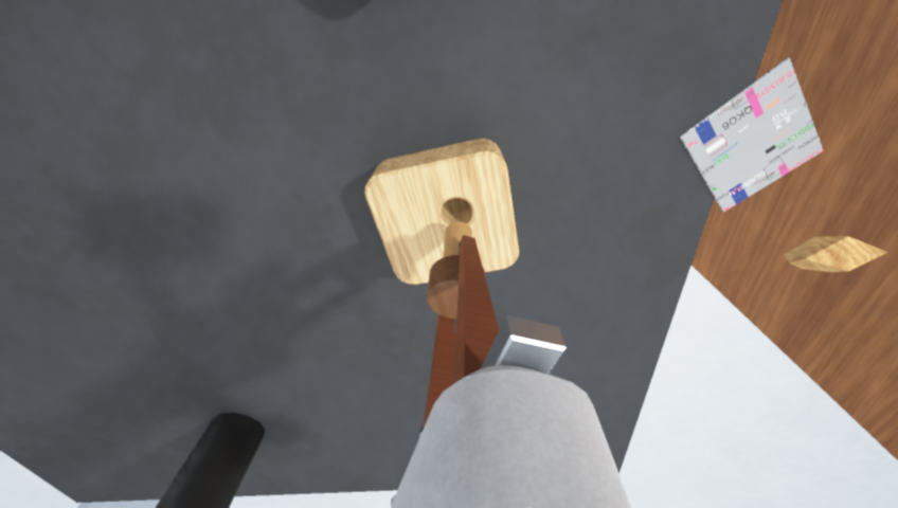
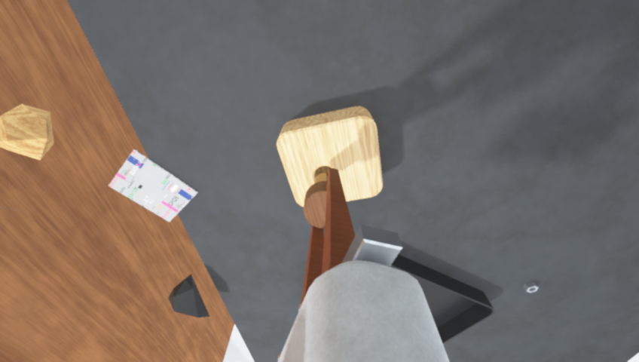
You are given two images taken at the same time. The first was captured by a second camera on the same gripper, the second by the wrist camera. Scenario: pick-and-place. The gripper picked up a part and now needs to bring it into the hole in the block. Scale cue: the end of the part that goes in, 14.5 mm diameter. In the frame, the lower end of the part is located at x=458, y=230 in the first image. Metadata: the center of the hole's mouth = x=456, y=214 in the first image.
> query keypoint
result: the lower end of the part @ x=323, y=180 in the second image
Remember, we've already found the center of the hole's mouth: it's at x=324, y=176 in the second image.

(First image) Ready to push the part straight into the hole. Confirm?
No. Swing the part's tail end 11° to the near side, pivoting on its tip. Move the part 3.5 mm to the near side. Then push it straight in.
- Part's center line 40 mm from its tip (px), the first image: x=457, y=287
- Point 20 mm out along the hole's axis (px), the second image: x=324, y=189
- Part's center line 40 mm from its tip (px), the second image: x=324, y=204
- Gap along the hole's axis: 12.7 mm
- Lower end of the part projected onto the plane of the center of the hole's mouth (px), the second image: x=323, y=172
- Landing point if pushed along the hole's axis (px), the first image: x=458, y=219
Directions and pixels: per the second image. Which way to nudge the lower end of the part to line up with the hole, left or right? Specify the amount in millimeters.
Right, 1.0 mm
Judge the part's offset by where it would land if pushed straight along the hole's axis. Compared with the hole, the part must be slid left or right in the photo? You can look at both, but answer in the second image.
Right
